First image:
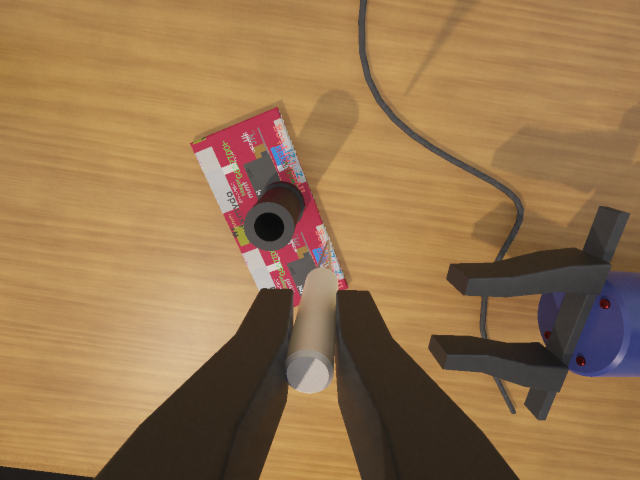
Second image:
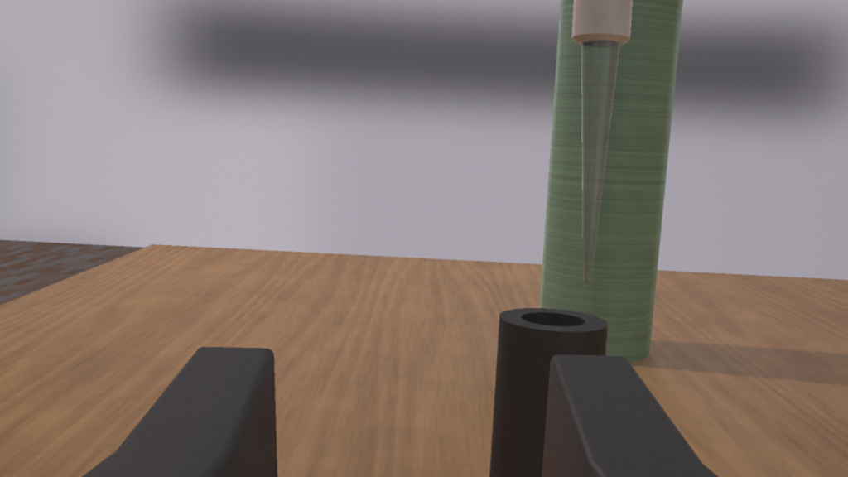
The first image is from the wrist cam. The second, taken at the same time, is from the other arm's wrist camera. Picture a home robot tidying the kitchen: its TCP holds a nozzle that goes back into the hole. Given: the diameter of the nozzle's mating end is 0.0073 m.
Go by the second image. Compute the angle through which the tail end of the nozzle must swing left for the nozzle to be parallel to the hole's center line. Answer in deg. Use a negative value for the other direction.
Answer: -1
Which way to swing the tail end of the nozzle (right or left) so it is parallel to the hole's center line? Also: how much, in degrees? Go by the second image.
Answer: Right, 1°
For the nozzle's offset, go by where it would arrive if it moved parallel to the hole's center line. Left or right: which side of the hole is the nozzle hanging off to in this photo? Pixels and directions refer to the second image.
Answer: right
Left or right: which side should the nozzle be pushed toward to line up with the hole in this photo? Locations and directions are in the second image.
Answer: left
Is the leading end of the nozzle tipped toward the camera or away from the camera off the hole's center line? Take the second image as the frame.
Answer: Toward
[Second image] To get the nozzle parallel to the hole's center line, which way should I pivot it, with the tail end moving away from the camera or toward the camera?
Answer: Toward
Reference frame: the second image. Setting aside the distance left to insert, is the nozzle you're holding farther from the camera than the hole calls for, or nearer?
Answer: Nearer
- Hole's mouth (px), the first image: (269,227)
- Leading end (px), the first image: (328,241)
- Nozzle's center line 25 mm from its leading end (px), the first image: (325,260)
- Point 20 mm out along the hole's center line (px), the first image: (262,239)
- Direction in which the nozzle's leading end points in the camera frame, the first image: [0.07, -0.29, 0.95]
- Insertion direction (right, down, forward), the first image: [0.02, -0.29, 0.96]
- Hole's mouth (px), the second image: (553,319)
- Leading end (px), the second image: (586,281)
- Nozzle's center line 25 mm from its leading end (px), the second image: (594,153)
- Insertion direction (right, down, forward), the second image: [-0.05, 0.99, 0.12]
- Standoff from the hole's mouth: 14.0 mm
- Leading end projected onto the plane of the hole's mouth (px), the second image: (581,351)
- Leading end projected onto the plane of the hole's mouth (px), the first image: (328,232)
